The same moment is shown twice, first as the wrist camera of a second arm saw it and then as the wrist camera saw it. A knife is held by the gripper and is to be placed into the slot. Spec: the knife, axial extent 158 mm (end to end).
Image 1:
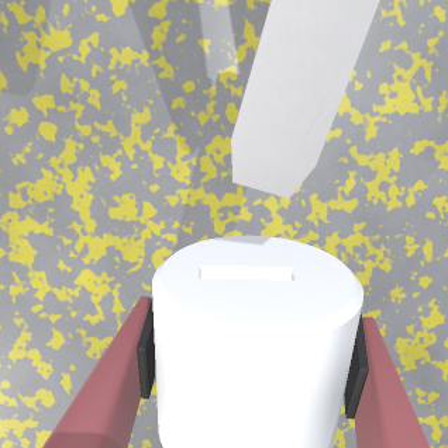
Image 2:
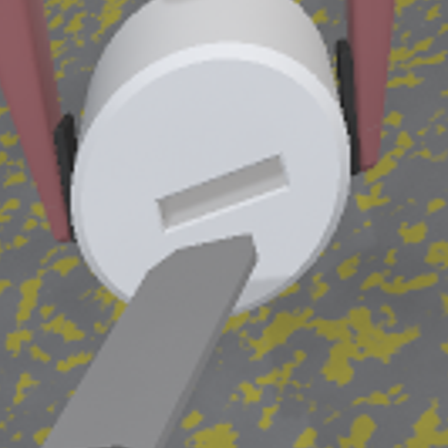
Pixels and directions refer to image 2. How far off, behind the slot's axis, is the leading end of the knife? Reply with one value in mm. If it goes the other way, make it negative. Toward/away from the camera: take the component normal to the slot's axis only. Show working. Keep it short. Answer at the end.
Image 2: leading end at (213, 243), slot at (221, 195)
Image 1: leading end at (260, 189), slot at (247, 272)
Let g be the gap along the axis, d the offset away from image 2's camera, and s the offset to the right in image 2
s ≈ -1.4 mm
In image 2 it looks 7.1 mm out along the axis: 0.33 g + 0.94 d + 0.01 s = 7.1
In image 1 it looks 17.0 mm out along the axis: 0.89 g + 0.45 d + 0.05 s = 17.0
Solving: g = 18.7 mm, d = 1.0 mm
Answer: 1.0

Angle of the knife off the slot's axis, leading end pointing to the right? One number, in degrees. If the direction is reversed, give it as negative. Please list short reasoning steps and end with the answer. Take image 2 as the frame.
Leading end at (213, 243)
50 mm back along its center line: (128, 398)
If it were straight, that would be at (218, 384)
The difference has a component of 91.2 px to the left
At about 7.45 px/mm, that's 91.2 / 7.45 = 12.2 mm
Its rear end leans asin(12.2 / 50) = 14° that way, so its leading end points to the right
Answer: 14

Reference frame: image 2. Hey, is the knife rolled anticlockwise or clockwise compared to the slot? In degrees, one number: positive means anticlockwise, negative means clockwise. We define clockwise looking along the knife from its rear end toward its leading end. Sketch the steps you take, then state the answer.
Across its leading end, its midline runs from (177, 251) to (251, 235)
Matched to the slot, that would run from (178, 253) to (250, 234)
So it's rolled about 2° clockwise
Answer: -2

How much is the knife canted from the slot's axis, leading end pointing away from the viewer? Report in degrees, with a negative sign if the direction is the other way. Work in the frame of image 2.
-1
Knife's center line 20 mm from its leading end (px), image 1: (295, 88)
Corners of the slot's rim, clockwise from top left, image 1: (201, 266), (292, 268), (295, 279), (201, 277)
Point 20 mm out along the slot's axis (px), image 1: (253, 183)
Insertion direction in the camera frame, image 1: [-0.04, 0.82, 0.58]
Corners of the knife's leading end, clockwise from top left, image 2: (177, 248), (250, 232), (251, 238), (178, 254)
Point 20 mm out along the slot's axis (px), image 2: (223, 239)
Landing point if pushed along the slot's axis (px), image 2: (212, 202)
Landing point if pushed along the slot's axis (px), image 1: (254, 271)

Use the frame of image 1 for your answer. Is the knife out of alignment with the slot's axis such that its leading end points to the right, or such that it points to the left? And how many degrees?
14° left

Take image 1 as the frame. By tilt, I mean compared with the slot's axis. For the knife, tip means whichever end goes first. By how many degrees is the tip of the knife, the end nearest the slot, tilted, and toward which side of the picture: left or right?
14° to the left
